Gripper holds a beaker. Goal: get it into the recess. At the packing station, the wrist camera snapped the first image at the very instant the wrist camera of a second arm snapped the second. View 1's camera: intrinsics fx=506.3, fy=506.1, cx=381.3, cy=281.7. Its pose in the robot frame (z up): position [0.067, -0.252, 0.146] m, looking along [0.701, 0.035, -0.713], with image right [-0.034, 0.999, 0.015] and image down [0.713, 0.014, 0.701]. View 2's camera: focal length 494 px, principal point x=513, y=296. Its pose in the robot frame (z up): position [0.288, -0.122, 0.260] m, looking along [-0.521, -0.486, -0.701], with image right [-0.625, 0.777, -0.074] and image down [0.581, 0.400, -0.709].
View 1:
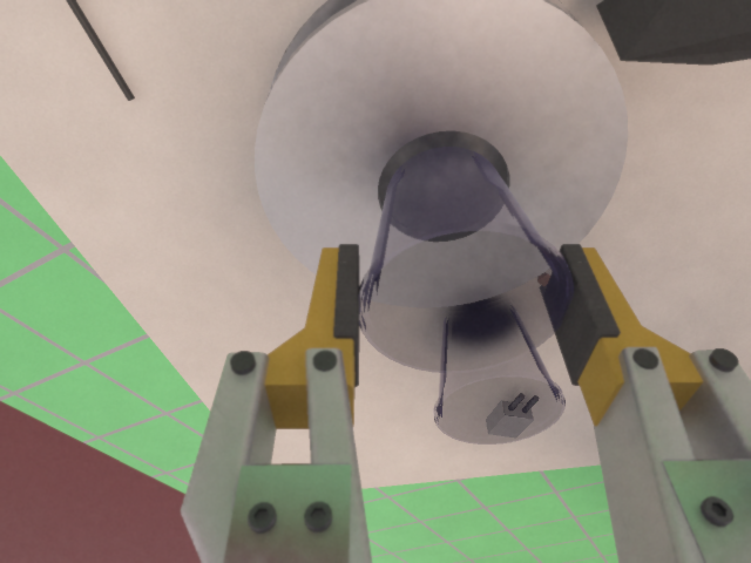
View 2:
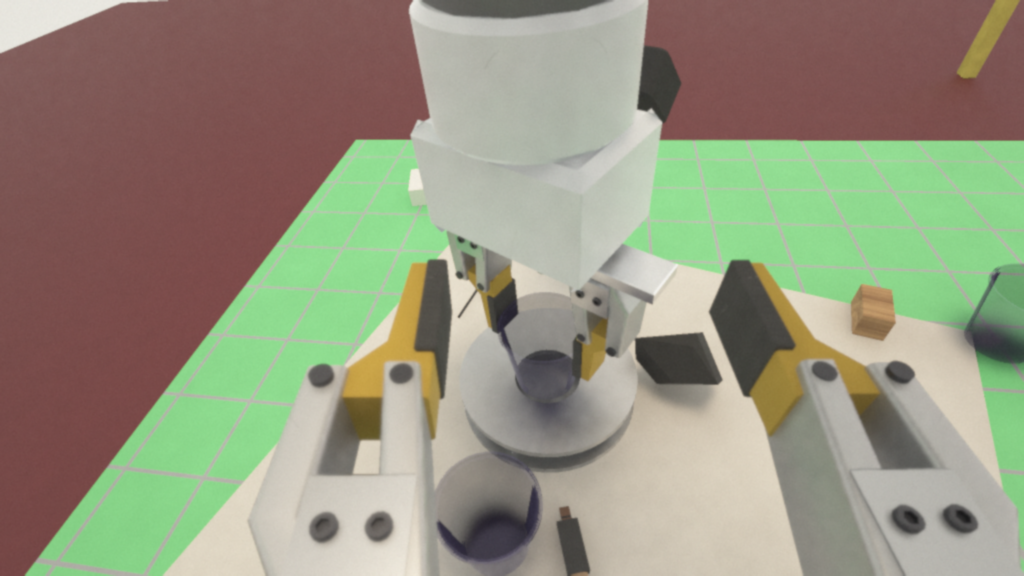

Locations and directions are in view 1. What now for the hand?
It's lined up and straight, so push it straight in.
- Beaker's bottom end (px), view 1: x=443, y=198
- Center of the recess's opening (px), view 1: x=443, y=191
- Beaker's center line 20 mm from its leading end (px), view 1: x=451, y=242
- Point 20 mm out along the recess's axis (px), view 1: x=451, y=234
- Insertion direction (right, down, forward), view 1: [-0.02, -0.70, 0.71]
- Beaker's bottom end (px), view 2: x=546, y=375
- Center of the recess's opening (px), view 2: x=547, y=375
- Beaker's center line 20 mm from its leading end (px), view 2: x=545, y=353
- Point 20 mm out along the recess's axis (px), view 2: x=546, y=353
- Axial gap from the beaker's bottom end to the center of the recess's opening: 2 mm
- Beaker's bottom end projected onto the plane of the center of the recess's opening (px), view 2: x=546, y=376
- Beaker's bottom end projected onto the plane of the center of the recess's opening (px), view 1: x=442, y=195
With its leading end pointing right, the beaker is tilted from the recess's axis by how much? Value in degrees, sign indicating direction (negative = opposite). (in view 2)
0
